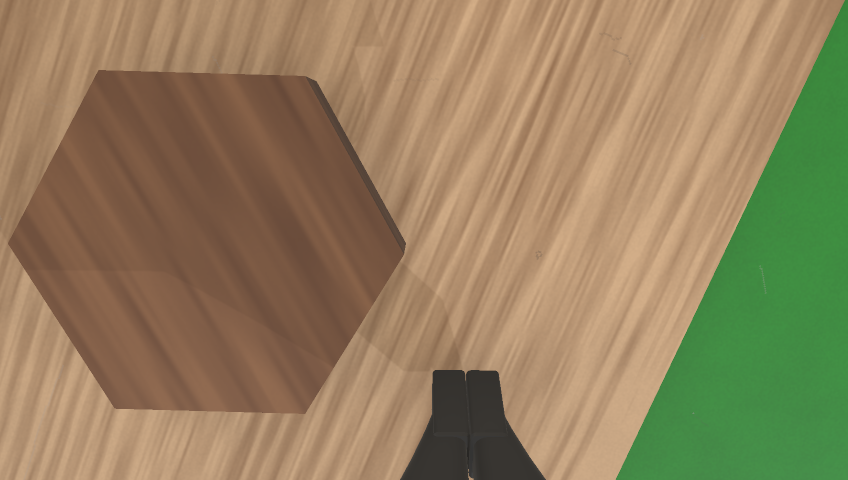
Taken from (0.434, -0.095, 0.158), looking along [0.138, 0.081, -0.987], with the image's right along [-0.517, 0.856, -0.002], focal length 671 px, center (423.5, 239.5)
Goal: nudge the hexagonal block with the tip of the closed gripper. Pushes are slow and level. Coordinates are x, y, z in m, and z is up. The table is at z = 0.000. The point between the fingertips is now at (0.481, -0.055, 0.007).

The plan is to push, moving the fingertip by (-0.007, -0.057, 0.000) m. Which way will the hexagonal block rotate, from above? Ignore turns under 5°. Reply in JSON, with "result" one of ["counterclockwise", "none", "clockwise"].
{"result": "counterclockwise"}

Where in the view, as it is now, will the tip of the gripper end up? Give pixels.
(270, 242)

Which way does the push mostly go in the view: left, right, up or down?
left

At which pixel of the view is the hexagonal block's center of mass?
(216, 243)
